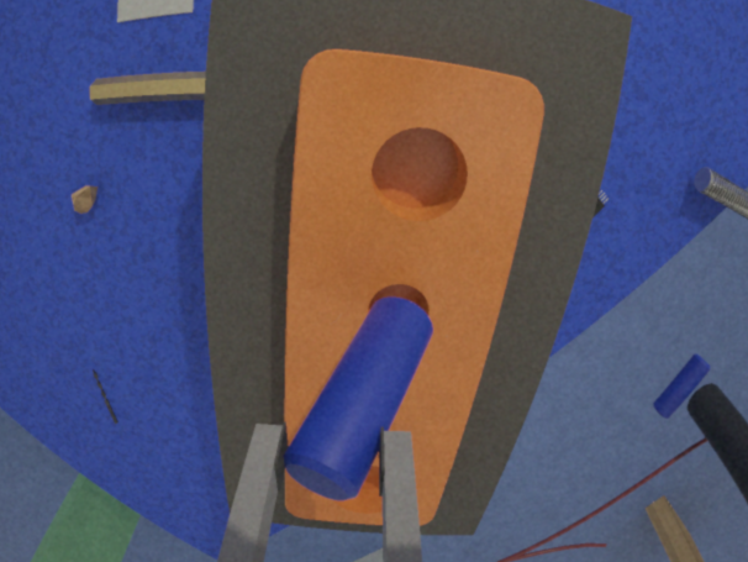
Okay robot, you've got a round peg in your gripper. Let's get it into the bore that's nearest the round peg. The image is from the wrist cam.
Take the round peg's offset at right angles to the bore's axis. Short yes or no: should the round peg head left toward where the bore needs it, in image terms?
Yes
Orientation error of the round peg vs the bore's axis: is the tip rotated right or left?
Right
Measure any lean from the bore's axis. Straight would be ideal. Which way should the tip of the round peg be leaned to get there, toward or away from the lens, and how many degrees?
Away from the lens, 15°
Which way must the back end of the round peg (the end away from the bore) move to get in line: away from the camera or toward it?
Toward it
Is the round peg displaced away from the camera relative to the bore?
No
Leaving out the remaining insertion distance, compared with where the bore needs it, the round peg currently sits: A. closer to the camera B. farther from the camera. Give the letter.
A
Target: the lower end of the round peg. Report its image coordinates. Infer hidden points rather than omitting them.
[403, 318]
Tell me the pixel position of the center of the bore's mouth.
[398, 312]
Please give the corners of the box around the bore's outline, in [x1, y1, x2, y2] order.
[367, 284, 429, 338]
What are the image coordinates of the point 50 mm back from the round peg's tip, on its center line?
[339, 440]
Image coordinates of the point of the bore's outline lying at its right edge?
[429, 308]
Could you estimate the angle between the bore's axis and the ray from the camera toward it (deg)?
28°
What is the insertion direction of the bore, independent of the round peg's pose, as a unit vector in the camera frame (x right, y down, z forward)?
[0.01, -0.46, 0.89]
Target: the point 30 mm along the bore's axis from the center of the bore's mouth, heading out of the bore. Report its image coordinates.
[403, 357]
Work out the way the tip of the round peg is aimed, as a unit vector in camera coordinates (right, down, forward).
[0.40, -0.66, 0.63]
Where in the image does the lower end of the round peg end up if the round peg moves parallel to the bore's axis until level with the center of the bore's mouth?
[401, 300]
